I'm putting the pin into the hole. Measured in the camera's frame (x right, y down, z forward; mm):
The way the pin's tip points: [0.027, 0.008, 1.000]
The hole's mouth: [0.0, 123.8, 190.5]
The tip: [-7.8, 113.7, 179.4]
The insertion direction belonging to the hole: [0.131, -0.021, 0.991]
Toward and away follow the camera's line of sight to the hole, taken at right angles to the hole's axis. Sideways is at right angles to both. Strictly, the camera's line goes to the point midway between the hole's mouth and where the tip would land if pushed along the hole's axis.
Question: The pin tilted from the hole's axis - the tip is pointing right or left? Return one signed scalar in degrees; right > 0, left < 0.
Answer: -5
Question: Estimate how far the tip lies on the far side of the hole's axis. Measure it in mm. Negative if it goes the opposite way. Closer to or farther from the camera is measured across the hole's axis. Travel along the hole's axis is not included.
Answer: -8.7
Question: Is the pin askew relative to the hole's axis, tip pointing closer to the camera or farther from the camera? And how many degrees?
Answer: farther, 3°
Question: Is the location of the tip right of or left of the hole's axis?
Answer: left
